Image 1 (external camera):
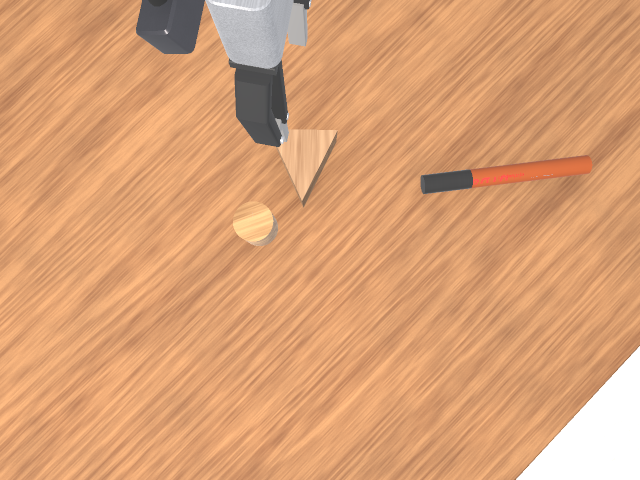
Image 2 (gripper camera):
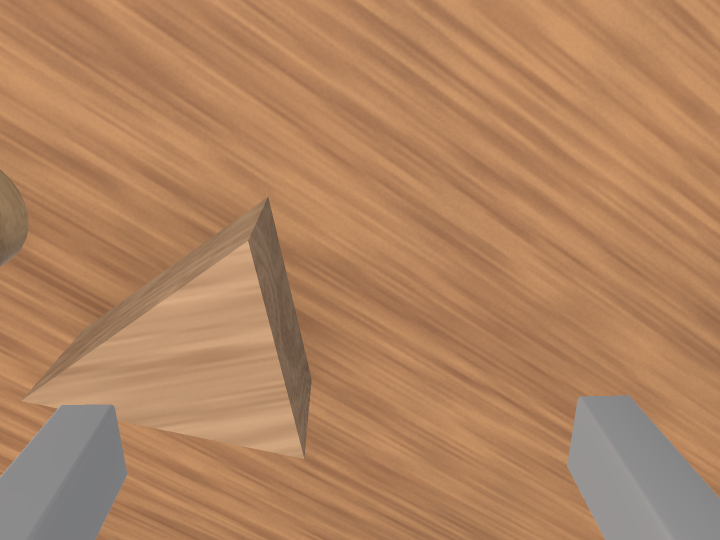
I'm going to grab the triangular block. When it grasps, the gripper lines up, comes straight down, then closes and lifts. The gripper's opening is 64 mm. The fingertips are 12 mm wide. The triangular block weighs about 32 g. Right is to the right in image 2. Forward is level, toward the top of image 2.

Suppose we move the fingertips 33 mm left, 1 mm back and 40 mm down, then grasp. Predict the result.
The fingers miss it, and close on air.
